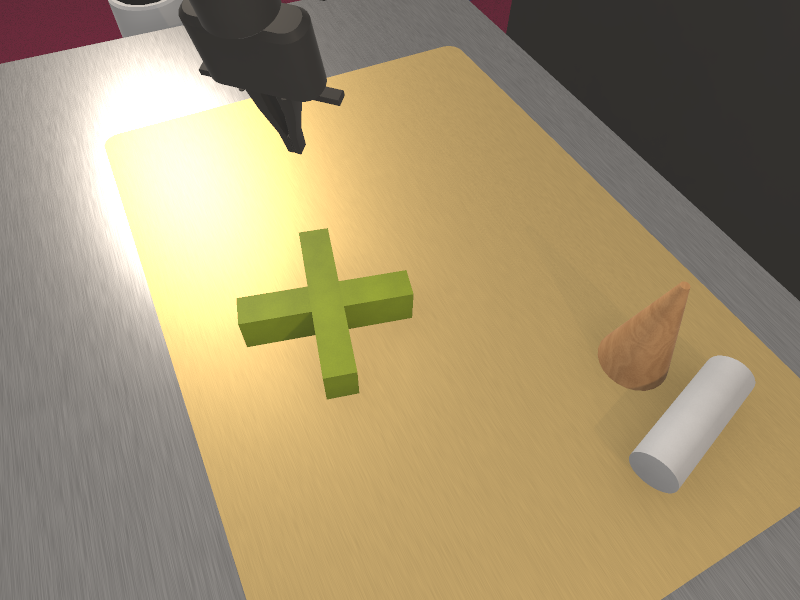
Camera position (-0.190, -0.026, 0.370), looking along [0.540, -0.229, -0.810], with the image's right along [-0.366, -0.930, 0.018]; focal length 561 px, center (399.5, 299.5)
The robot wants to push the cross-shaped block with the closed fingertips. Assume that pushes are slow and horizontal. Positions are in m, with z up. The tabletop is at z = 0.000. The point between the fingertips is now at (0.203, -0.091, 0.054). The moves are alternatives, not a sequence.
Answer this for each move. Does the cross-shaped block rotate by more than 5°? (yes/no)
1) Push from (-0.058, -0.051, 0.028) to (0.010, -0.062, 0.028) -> no
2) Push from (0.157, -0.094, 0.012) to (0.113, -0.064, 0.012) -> yes
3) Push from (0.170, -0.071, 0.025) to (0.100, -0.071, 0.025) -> no
